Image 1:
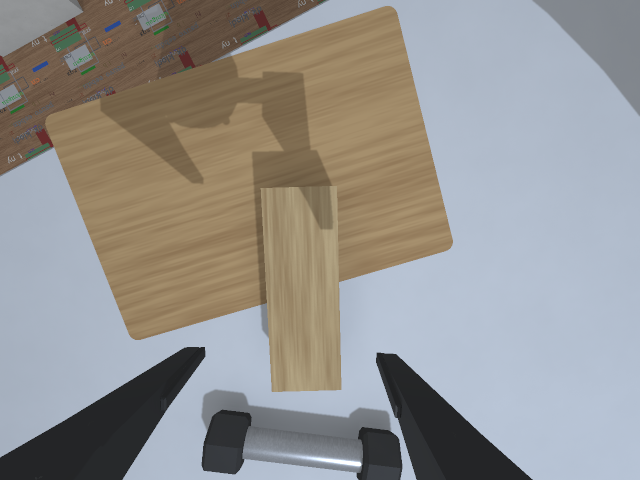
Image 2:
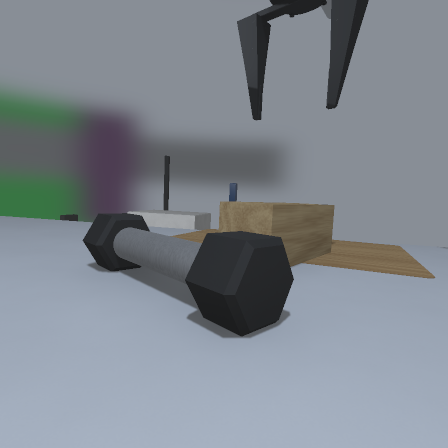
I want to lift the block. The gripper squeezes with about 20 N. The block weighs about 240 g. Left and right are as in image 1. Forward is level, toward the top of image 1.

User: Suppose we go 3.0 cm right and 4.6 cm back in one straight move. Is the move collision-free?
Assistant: Yes.
